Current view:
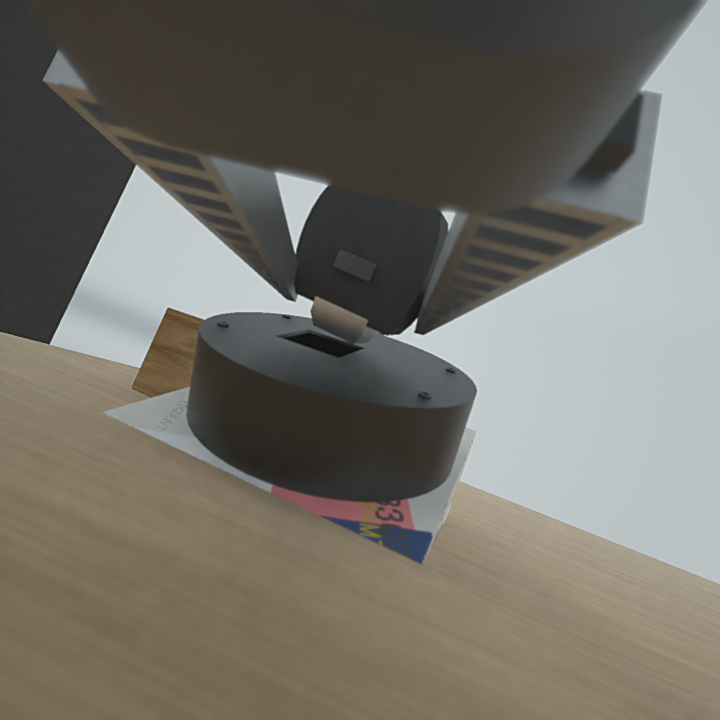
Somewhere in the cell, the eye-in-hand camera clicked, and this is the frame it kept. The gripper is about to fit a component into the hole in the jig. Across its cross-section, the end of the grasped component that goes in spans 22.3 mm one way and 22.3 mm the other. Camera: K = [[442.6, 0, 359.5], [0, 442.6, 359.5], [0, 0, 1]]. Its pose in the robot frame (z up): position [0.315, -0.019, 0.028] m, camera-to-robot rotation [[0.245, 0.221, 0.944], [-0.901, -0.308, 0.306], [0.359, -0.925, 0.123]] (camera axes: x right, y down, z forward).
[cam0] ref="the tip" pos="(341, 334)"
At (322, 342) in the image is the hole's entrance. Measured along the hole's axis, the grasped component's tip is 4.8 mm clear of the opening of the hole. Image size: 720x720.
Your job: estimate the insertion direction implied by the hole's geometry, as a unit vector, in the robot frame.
[0.39, 0.00, -0.92]

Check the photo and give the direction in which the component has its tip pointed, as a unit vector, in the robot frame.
[0.29, 0.13, -0.95]

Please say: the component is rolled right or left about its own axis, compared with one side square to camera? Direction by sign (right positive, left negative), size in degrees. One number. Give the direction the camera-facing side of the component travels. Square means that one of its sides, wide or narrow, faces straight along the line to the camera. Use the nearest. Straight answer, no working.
-19

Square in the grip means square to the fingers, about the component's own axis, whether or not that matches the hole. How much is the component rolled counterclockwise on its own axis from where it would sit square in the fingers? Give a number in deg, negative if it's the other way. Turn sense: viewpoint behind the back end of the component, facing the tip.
-13

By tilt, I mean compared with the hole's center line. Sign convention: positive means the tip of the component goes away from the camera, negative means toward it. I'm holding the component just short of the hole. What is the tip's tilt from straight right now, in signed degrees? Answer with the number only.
-2

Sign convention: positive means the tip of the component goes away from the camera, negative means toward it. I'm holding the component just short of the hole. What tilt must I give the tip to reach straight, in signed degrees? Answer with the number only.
2

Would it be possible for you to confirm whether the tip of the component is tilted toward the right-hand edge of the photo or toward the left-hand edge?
It is tilted toward the left-hand edge.

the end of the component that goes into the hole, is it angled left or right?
left

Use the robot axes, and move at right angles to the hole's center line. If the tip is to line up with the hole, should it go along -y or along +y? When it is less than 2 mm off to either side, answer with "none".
+y

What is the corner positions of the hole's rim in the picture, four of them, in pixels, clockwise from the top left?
(278, 336), (309, 330), (362, 347), (337, 356)

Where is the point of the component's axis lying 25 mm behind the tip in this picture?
(365, 274)

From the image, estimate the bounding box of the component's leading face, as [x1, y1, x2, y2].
[313, 325, 366, 344]

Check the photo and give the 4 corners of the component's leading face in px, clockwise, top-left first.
(313, 325), (330, 325), (366, 342), (352, 344)

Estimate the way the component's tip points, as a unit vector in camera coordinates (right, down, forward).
[-0.38, 0.90, 0.20]

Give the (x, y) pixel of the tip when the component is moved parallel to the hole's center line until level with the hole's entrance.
(338, 345)

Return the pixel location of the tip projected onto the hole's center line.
(324, 330)

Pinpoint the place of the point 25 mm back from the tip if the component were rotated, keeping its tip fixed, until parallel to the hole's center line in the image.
(355, 271)
